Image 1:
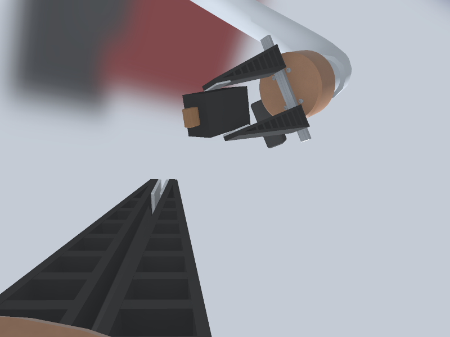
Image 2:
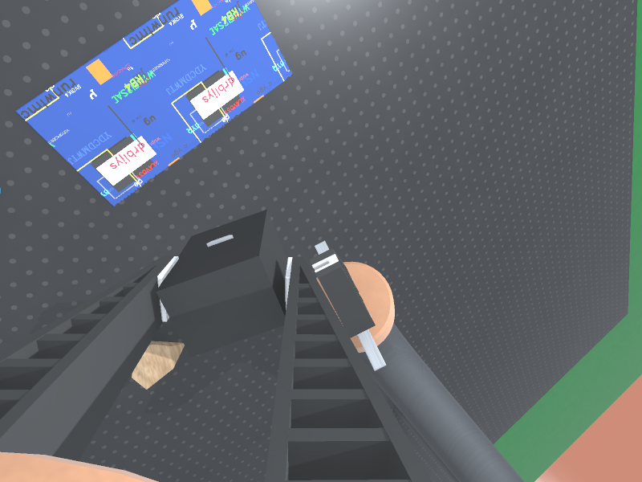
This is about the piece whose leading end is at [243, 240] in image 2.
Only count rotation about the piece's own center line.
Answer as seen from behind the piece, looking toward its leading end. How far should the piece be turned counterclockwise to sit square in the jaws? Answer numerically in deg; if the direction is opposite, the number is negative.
-20
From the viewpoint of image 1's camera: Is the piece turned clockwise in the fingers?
Yes
